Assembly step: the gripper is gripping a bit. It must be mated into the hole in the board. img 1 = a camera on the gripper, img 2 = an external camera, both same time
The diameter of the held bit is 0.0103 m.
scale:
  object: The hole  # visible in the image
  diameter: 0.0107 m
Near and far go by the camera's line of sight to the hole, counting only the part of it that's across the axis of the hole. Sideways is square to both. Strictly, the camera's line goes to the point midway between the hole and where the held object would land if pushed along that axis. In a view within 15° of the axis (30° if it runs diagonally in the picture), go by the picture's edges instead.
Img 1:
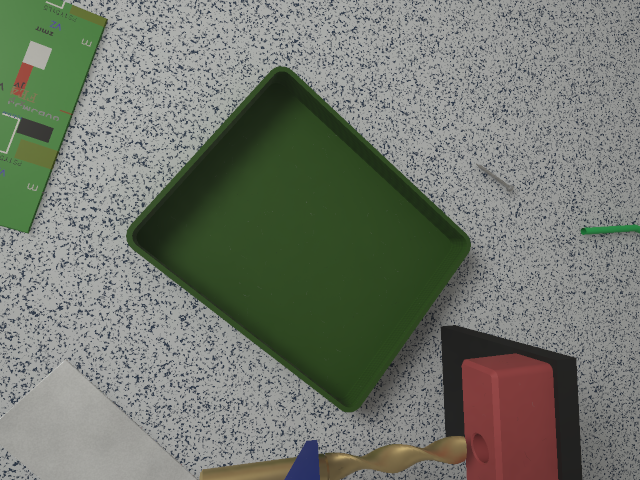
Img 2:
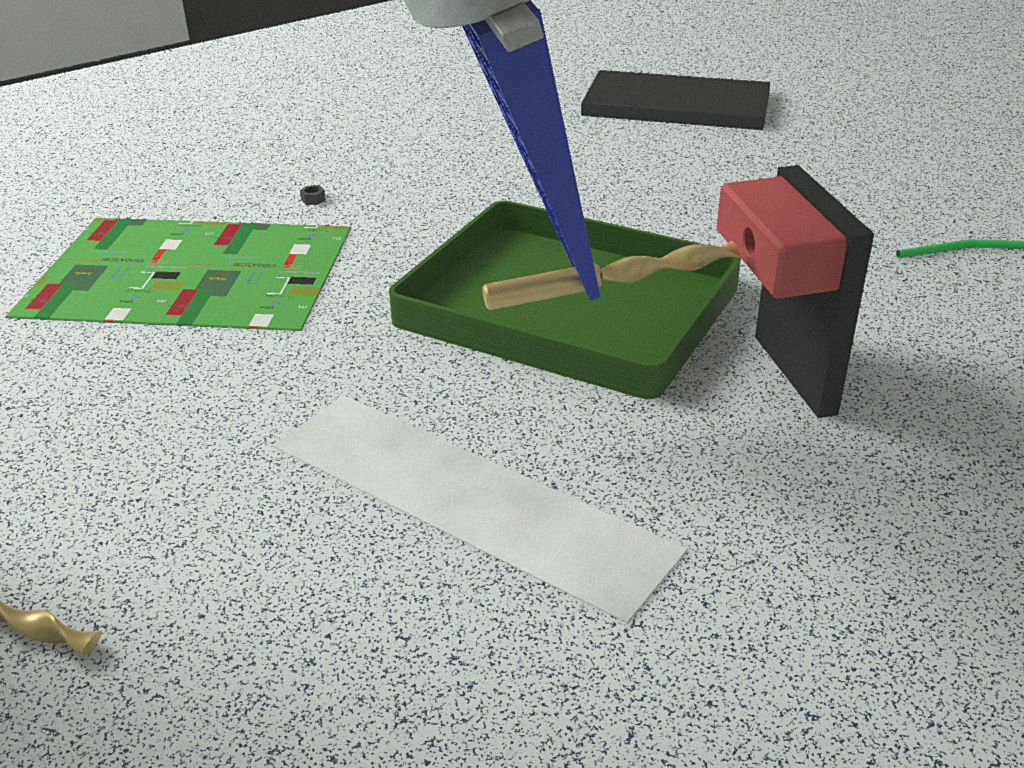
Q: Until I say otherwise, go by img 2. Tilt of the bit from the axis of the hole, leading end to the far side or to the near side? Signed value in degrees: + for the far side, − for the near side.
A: -2

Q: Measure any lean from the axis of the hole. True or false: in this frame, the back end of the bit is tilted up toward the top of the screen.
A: False

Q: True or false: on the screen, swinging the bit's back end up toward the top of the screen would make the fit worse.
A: False

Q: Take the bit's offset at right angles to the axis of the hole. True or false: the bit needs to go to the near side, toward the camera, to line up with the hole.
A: True

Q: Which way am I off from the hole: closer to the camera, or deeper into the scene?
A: Deeper into the scene.

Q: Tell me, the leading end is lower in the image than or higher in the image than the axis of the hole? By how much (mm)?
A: Lower, 2 mm

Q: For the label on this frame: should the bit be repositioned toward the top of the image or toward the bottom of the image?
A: Top

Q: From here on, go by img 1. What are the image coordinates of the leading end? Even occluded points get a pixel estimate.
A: (463, 448)

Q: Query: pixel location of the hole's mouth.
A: (479, 448)

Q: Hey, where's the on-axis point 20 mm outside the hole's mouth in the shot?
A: (435, 456)

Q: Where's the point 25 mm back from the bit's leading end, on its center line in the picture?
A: (406, 456)

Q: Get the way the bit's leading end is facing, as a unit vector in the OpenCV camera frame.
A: [0.98, -0.03, 0.21]

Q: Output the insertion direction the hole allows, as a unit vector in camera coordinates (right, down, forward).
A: [0.96, -0.03, 0.27]

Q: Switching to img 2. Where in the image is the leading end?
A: (735, 249)

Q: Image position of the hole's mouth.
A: (748, 242)

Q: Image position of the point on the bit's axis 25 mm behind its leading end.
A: (676, 260)

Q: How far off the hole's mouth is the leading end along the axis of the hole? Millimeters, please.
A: 6 mm

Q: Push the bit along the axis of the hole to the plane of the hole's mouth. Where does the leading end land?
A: (748, 247)

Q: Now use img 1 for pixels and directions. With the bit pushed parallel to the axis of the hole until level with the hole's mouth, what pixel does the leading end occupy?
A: (475, 446)

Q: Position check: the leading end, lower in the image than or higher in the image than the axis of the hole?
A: Higher

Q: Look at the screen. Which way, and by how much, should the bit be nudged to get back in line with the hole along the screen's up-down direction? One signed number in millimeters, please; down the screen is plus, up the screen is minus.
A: +1 mm
